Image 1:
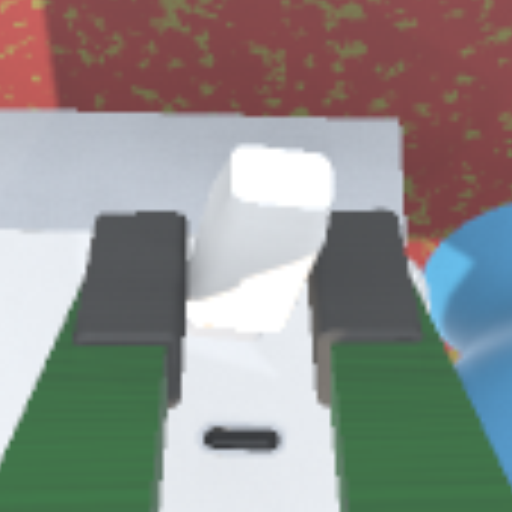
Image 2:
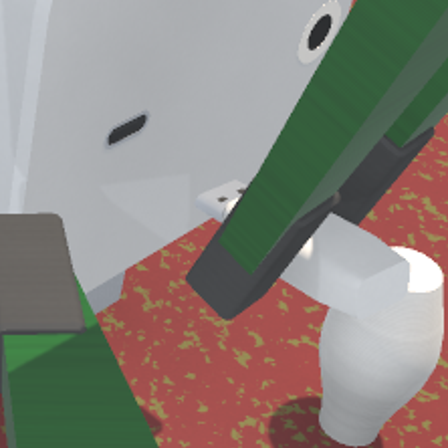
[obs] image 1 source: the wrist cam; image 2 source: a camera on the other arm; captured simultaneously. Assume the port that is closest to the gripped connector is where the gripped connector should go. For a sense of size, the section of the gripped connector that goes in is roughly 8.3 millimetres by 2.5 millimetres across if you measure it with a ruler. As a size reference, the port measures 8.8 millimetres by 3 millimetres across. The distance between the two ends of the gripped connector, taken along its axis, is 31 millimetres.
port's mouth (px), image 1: [241, 439]
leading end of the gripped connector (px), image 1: [223, 329]
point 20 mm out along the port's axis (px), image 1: [239, 329]
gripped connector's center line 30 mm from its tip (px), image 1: [280, 182]
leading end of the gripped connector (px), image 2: [216, 193]
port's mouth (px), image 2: [127, 129]
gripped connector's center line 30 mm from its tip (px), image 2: [378, 286]
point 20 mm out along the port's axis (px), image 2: [234, 195]
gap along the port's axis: 16.1 mm
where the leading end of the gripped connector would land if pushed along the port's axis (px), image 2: [132, 141]
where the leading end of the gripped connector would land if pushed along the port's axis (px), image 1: [225, 416]
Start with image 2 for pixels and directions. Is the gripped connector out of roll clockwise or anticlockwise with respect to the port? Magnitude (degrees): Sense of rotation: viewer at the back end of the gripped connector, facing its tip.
anticlockwise, 3.1°
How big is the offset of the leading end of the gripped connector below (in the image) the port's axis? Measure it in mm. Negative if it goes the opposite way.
+1.1
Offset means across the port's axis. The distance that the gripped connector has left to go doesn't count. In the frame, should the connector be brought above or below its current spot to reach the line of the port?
Above
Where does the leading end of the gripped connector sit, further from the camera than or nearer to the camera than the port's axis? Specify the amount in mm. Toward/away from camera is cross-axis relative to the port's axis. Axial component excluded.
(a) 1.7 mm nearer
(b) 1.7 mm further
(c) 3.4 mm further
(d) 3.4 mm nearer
c
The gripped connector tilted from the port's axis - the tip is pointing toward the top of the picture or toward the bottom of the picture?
down
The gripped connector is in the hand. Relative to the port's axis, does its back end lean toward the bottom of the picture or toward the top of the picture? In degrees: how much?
up, 1.5°
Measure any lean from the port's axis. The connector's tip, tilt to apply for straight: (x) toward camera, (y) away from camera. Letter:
x
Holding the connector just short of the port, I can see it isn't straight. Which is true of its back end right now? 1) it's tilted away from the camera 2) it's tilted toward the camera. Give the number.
2
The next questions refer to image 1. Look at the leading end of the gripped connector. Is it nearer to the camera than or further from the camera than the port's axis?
further
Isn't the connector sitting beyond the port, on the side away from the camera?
Yes
